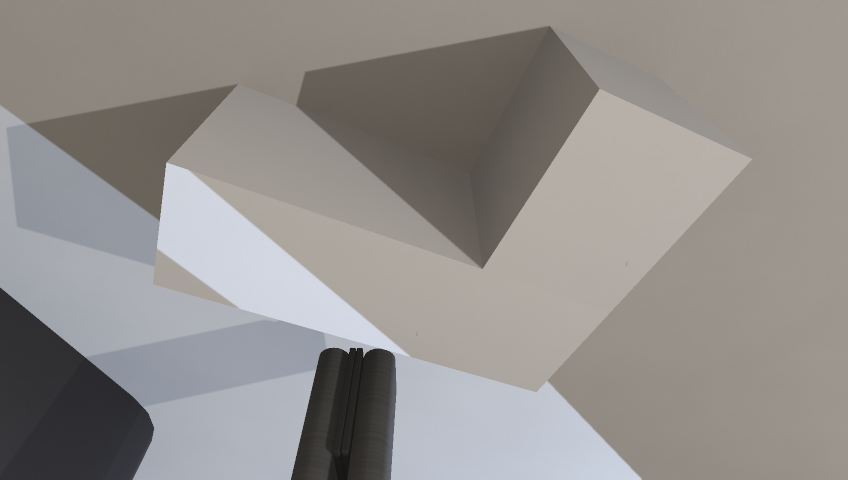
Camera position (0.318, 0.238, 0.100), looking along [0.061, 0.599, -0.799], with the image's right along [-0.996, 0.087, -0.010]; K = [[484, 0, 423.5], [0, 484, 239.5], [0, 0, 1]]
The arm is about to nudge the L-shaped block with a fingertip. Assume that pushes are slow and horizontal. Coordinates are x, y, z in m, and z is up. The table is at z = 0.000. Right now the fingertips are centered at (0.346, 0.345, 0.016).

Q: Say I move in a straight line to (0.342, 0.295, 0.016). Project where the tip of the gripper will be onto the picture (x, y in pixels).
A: (341, 220)

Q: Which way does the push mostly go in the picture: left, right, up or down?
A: up

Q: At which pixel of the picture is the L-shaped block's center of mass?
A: (444, 221)

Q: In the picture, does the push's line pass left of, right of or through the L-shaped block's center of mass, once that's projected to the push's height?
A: Left of it

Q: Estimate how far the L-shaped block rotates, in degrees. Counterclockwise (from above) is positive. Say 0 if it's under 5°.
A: -27
